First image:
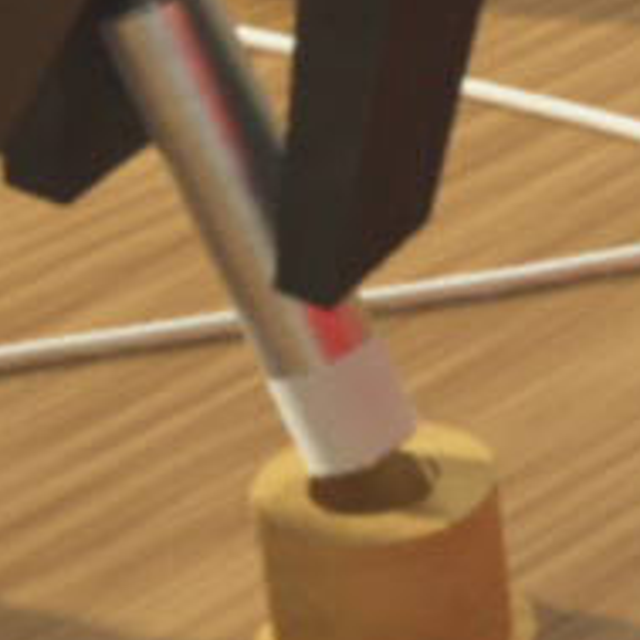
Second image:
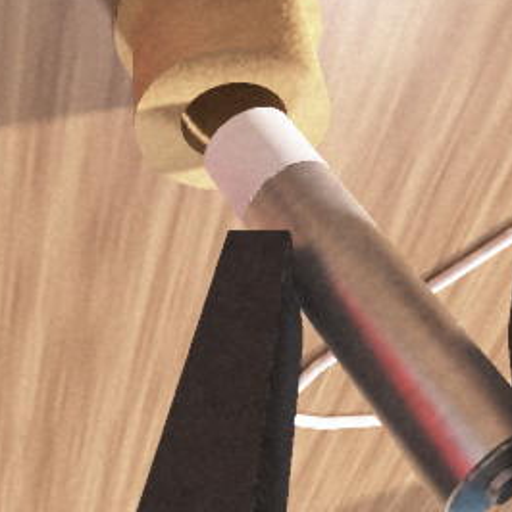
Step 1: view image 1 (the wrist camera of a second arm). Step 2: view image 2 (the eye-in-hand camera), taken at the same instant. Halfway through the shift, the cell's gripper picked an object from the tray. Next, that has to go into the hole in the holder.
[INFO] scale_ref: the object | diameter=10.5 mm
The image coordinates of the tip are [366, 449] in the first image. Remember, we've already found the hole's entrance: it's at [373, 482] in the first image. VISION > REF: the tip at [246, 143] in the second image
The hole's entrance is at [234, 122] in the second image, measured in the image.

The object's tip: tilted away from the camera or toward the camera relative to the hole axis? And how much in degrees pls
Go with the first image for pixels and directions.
Toward, 12.3°
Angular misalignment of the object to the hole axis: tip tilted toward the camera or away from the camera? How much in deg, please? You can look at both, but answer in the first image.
Toward, 12.3°
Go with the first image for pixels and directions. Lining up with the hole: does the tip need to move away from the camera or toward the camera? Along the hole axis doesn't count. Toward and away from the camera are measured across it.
Toward
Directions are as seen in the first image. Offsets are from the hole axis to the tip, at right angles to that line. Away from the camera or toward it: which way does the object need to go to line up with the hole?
toward
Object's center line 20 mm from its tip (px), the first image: [271, 248]
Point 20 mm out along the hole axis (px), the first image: [346, 282]
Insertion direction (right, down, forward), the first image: [0.03, 0.88, 0.46]
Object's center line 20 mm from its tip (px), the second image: [341, 268]
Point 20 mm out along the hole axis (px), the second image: [256, 264]
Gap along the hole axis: 2.7 mm
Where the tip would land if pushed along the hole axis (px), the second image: [243, 127]
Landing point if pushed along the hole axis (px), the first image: [370, 475]
